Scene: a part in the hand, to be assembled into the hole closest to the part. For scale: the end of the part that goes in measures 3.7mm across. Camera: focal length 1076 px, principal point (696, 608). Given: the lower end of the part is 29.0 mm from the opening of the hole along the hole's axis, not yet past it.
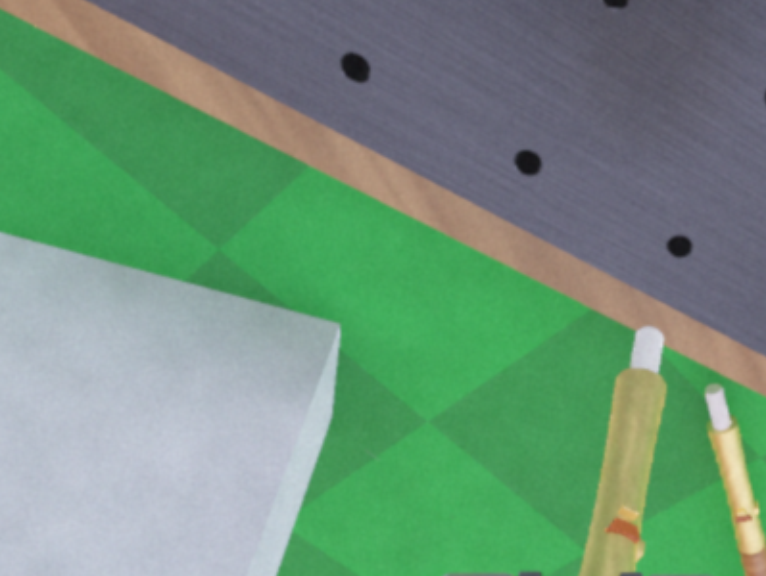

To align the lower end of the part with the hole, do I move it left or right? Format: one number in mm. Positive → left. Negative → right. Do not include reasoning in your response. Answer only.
-3.8
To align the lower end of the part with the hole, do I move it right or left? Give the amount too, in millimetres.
right, 3.8 mm
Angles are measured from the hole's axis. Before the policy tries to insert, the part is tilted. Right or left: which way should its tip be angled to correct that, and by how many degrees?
Left, 5 degrees
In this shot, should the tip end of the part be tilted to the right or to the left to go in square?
It should be tilted to the left.
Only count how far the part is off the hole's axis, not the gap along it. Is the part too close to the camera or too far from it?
Too close
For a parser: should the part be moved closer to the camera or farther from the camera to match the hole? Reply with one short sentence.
It should be moved farther from the camera.
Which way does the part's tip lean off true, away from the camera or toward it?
Toward
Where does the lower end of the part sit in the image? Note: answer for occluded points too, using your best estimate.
(649, 336)
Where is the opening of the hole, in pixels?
(679, 247)
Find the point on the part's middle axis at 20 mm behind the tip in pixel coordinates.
(630, 443)
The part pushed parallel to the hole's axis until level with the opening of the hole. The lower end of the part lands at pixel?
(656, 224)
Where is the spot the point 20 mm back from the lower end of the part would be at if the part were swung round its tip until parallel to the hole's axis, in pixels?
(644, 432)
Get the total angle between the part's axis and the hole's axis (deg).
8°
